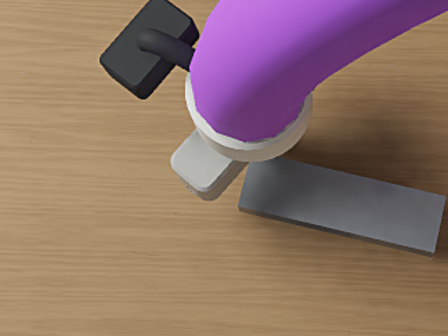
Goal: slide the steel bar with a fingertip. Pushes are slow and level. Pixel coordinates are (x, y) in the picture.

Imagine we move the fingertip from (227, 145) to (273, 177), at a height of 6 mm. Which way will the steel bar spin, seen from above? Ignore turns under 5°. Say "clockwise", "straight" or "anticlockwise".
straight
